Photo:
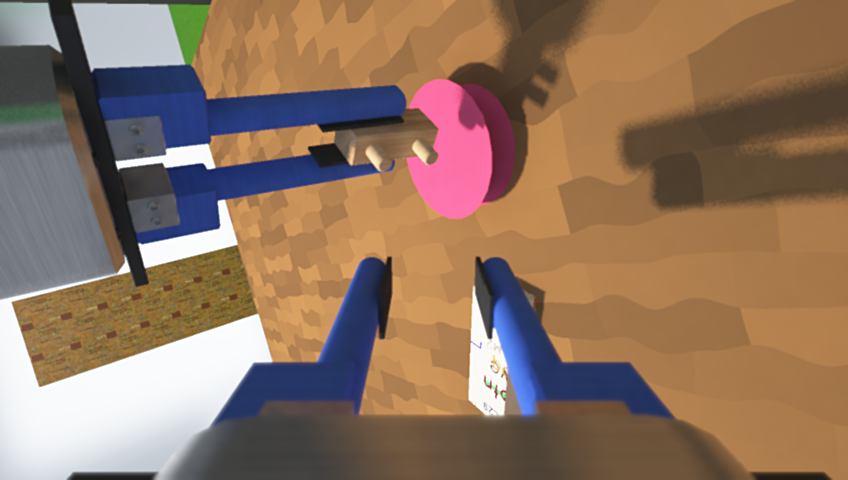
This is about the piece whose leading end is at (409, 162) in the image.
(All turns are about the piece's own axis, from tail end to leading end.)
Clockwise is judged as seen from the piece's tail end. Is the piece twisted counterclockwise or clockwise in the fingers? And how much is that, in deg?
Counterclockwise, 2°

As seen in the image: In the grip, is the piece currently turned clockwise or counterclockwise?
Clockwise

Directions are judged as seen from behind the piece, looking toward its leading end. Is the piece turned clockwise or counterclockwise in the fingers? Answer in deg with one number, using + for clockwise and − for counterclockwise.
-2
